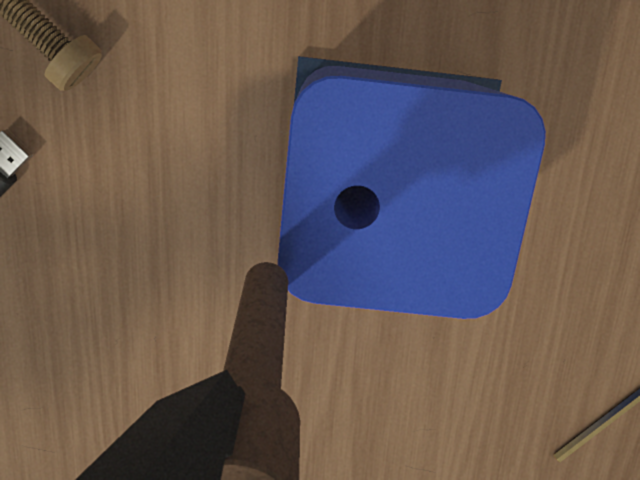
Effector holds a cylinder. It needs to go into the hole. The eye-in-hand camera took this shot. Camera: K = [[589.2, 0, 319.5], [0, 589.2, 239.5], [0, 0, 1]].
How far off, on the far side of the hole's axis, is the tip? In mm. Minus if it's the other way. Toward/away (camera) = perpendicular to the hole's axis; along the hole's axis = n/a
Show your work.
Tip at (266,282), hole at (356,207)
Gap along the axis ≈ 4.0 mm
Pushed straight in, it lands at (267,276)
Its miss has a component of 73.4 px further from the camera
Scale that way ≈ 3.46 px/mm
Offset = 73.4 / 3.46 = 21.2 mm
Final answer: 21.2
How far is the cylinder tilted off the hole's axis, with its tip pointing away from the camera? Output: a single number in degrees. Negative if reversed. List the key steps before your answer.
If it were straight, the cylinder would be seen about 24° from end-on
It's seen about 25° from end-on
Its rear end leans 25 - 24 = 1° further from the camera, so its tip points nearer to the camera
Final answer: -1
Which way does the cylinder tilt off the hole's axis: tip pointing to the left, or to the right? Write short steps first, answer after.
Tip at (266,282)
50 mm back along its center line: (250,390)
If it were straight, that would be at (243,384)
The difference has a component of 7.0 px to the right
At about 5.21 px/mm, that's 7.0 / 5.21 = 1.3 mm
Its rear end leans asin(1.3 / 50) = 1° that way, so its tip points to the left
Final answer: Left
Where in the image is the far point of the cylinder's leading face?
(266,301)
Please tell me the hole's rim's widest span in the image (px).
46 px
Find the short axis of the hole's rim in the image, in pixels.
44 px
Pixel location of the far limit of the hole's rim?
(355,229)
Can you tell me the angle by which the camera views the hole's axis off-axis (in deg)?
16°
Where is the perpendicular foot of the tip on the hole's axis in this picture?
(357,211)
